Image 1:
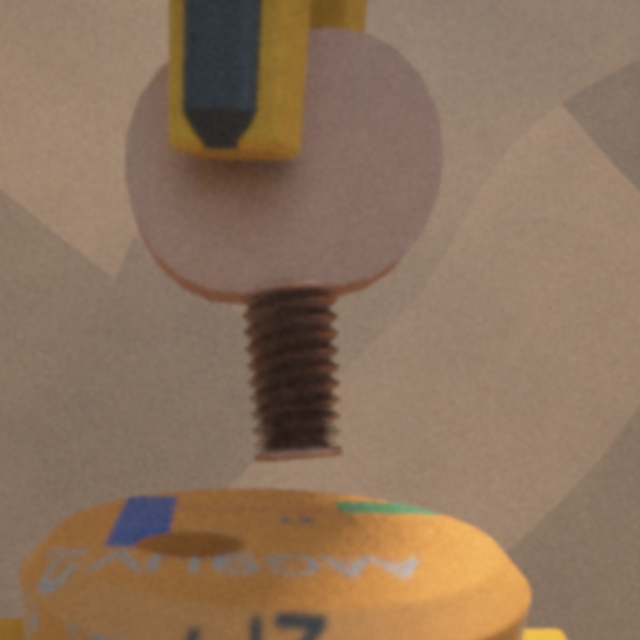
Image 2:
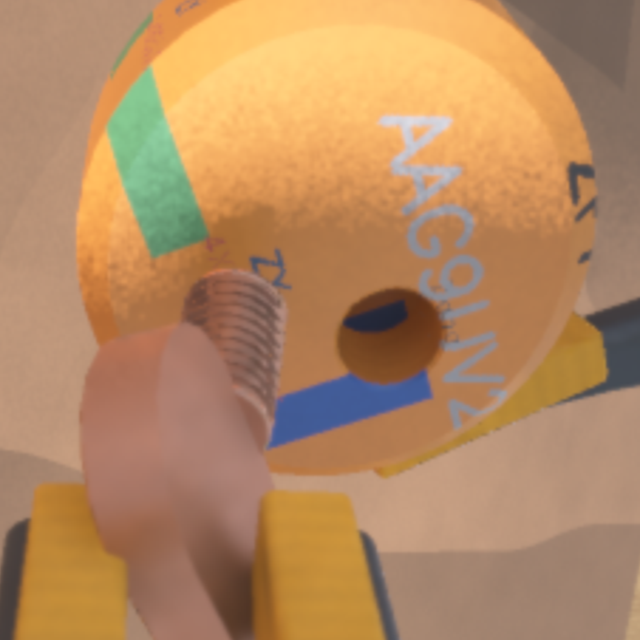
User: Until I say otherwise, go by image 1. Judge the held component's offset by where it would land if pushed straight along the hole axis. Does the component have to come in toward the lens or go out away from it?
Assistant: in
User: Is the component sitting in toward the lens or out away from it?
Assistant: out
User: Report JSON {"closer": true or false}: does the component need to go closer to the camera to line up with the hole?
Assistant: {"closer": true}
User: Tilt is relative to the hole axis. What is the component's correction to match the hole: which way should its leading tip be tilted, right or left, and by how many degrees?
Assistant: Left, 6 degrees
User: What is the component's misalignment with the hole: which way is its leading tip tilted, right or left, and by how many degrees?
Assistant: Right, 6 degrees
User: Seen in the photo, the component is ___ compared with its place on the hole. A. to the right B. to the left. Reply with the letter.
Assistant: A
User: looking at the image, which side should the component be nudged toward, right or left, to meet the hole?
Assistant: left
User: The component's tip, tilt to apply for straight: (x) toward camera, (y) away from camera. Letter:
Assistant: y
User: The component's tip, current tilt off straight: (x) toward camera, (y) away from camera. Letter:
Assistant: x
